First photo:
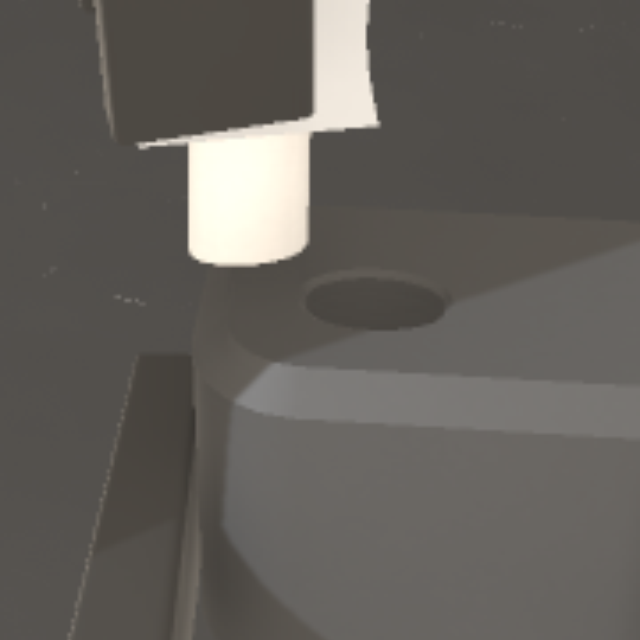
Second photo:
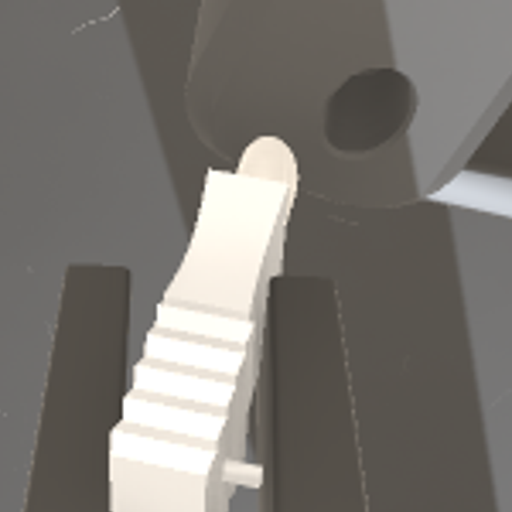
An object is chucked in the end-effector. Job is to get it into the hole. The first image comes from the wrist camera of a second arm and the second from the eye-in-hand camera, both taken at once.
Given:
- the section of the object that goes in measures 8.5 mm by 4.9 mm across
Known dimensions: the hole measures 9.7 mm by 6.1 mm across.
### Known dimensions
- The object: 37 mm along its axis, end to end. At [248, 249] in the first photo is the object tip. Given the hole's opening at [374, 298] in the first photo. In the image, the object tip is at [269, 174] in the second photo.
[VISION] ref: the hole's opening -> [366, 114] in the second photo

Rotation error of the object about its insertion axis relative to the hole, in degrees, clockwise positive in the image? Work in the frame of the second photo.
-20.4
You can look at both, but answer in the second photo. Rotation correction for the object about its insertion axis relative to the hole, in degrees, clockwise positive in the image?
+20.4
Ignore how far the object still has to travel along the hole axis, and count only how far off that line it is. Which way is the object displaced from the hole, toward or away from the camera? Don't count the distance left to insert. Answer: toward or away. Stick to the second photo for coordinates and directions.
away
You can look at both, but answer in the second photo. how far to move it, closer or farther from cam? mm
closer, 7.1 mm
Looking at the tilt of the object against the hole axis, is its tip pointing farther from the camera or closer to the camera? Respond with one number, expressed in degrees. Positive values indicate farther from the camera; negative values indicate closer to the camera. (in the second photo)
3.1
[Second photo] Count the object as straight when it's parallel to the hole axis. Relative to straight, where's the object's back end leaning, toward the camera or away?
It's leaning toward the camera.
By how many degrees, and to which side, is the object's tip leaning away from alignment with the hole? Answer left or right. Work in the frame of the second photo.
7.0 degrees, right
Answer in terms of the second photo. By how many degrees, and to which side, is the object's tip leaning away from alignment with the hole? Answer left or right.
7.0 degrees, right
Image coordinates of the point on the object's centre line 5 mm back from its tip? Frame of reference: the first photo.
[248, 184]
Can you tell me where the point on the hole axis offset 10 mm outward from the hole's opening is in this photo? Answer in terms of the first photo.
[378, 174]
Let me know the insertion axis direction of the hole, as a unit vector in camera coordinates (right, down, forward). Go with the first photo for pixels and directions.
[0.00, 0.82, 0.57]
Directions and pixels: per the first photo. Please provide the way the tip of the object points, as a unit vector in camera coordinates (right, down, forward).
[-0.02, 0.89, 0.46]
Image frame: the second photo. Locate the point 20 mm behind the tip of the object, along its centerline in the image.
[214, 346]
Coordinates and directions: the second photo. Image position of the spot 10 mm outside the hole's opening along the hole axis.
[360, 204]
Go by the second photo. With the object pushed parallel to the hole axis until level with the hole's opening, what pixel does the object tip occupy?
[269, 169]
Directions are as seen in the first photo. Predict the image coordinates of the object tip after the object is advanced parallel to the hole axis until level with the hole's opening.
[248, 254]
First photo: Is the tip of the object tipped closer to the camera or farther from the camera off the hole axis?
closer
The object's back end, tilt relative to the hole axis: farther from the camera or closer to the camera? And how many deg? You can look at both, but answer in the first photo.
7.6° farther
